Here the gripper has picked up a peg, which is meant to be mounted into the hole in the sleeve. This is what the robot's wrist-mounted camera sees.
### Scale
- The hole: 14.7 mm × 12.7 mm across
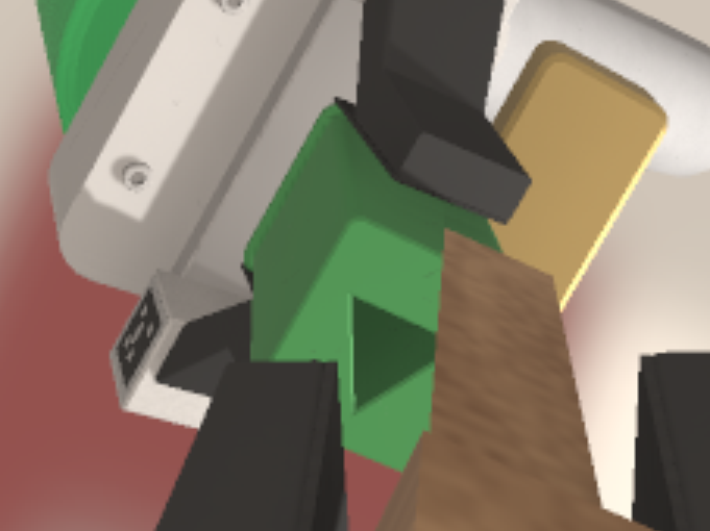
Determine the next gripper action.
Swing the peg's rear end 7° right and 8° to the far side, pivoting on its tip. Roll it 4° clockwise, as seen from its rear end. Shift the peg 12.3 mm left and 11.6 mm to the far side. Then slide it straight in.

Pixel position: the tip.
(484,281)

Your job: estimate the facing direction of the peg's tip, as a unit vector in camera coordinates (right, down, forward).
[-0.03, -0.11, 0.99]

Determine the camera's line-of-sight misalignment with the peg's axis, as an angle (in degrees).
18

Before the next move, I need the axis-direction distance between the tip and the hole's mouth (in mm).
14.3

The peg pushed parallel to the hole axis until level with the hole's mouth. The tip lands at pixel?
(464,232)

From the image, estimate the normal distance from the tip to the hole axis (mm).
16.9

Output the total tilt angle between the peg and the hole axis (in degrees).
10
